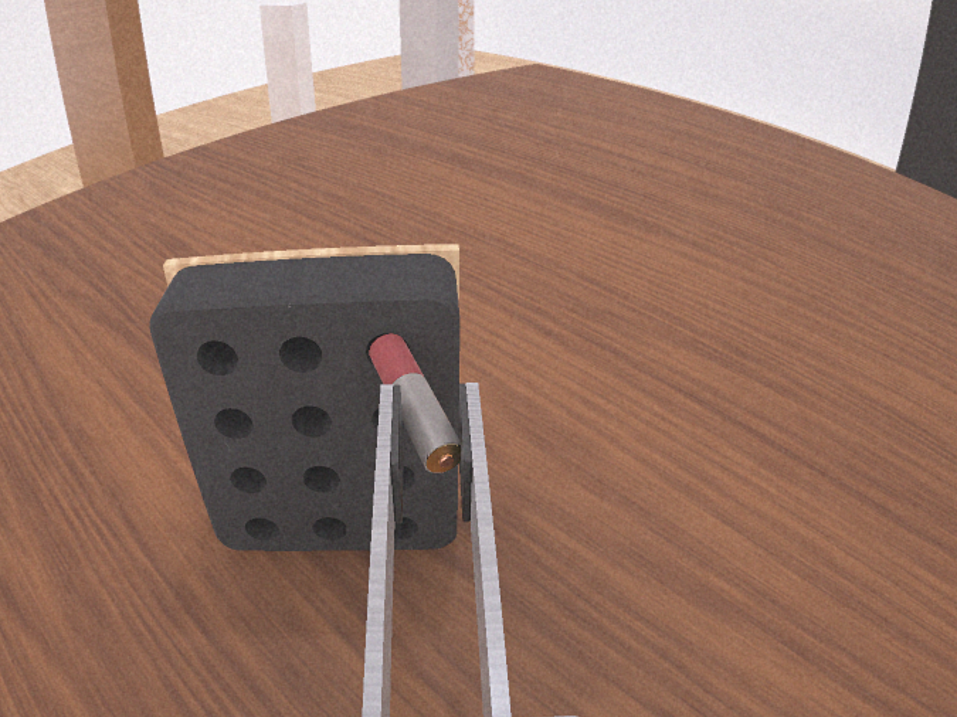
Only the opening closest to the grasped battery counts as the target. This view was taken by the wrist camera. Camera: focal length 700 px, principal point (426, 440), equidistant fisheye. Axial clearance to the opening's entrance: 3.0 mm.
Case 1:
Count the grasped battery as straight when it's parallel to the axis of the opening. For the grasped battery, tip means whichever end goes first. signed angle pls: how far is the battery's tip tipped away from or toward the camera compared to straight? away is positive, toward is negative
-4°
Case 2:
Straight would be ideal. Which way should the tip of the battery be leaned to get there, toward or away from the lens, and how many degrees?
Away from the lens, 4°
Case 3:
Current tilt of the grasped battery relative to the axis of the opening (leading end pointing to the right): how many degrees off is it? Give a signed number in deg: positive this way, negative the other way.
-20
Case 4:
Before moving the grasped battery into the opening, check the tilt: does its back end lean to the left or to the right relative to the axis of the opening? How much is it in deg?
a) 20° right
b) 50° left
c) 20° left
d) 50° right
a
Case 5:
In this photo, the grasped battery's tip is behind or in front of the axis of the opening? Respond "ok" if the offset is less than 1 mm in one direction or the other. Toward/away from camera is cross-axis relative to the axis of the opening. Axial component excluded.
In front
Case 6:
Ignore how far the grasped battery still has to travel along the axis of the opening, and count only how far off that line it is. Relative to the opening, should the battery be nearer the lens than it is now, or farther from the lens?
Farther
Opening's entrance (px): (388, 352)
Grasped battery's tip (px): (386, 348)
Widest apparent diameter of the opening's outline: 44 px
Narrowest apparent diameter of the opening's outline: 36 px
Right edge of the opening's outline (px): (410, 353)
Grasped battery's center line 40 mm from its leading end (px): (438, 447)
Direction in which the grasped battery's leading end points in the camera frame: [-0.35, -0.69, 0.64]
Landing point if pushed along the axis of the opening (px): (387, 342)
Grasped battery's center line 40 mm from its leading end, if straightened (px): (381, 443)
